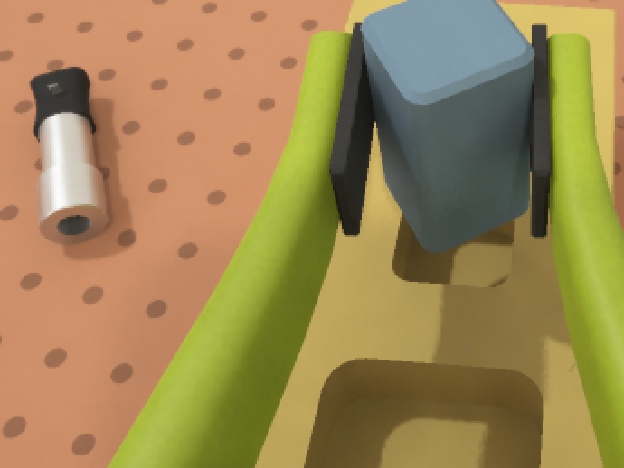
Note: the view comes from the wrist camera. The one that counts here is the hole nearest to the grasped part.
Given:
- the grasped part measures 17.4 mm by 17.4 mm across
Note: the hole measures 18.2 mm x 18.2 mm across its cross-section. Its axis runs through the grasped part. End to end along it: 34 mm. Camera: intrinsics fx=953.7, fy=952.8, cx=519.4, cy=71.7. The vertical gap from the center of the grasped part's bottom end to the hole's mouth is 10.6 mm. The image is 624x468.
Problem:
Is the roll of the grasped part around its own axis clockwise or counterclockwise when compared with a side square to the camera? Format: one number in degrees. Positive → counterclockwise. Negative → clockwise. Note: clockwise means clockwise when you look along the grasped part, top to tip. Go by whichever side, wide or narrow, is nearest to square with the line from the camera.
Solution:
+24
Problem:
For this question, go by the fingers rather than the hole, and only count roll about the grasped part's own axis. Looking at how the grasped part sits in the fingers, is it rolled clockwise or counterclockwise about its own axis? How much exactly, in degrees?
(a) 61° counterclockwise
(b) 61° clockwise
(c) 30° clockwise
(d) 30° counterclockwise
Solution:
d
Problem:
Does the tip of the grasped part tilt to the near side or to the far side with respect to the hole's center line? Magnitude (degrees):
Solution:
0°
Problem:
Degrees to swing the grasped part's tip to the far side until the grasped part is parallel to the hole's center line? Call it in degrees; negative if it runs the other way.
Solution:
0
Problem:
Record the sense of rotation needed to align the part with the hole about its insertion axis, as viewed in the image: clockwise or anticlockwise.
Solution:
clockwise
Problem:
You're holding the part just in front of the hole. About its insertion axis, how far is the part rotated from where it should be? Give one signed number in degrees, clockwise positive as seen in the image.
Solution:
-34°
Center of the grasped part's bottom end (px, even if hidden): (456, 193)
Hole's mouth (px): (455, 233)
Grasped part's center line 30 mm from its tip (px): (447, 55)
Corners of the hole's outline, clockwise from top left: (407, 182), (518, 190), (508, 289), (388, 280)
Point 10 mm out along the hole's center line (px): (453, 196)
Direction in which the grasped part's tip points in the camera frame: [-0.01, 0.68, 0.73]
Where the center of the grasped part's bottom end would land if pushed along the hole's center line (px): (459, 233)
